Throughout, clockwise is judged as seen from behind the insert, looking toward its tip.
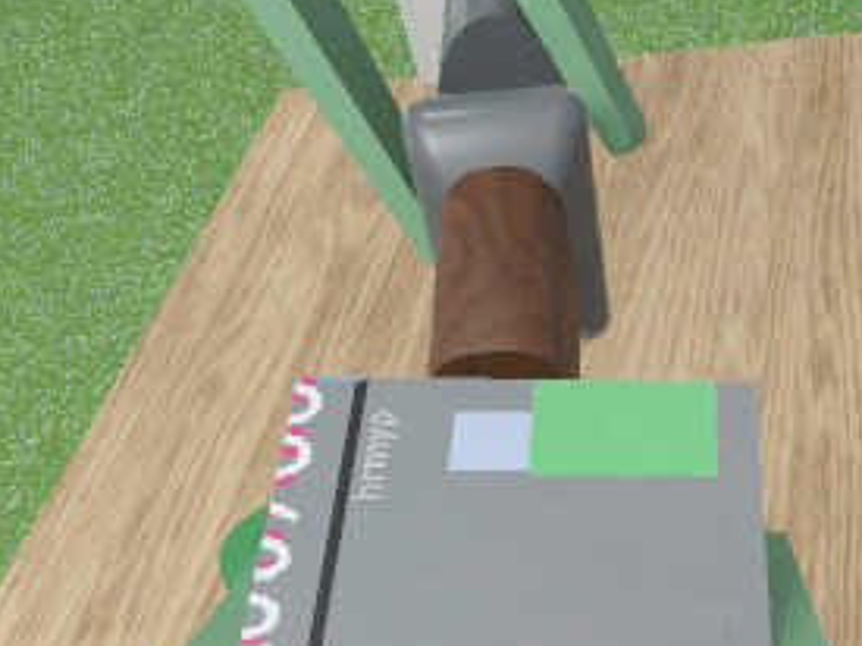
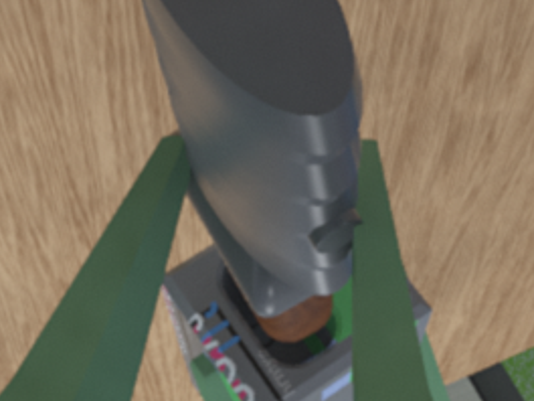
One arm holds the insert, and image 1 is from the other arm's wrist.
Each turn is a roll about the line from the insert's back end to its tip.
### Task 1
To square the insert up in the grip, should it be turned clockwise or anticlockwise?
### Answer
clockwise

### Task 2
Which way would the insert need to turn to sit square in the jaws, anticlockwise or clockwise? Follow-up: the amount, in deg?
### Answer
clockwise, 32 degrees

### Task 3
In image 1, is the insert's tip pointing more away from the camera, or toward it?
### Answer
toward
